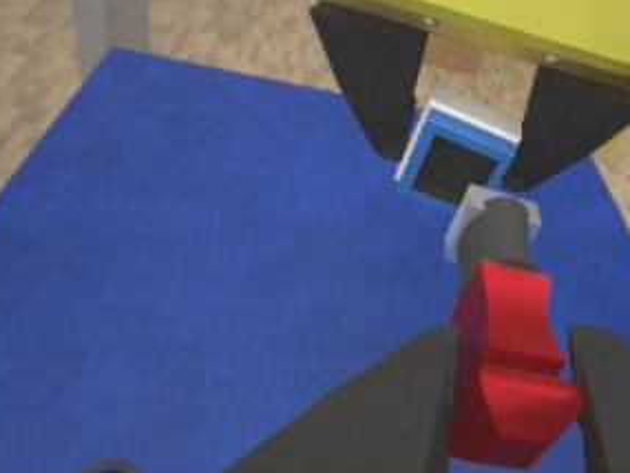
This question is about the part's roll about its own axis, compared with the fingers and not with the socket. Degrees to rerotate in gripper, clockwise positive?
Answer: -24.2°
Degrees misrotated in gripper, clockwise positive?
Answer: +24.2°
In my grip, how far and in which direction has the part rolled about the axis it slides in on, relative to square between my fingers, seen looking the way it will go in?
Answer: 24.2° clockwise
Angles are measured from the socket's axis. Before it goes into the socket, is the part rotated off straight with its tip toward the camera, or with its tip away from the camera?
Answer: It's rotated with its tip toward the camera.
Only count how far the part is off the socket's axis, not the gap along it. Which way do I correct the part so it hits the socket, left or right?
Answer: left
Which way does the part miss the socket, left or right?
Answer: right
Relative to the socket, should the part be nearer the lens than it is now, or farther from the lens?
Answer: Nearer
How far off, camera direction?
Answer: 3 mm too far from the camera.
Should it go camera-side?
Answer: Yes.
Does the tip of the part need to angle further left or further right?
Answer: Further right
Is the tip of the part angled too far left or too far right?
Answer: Too far left
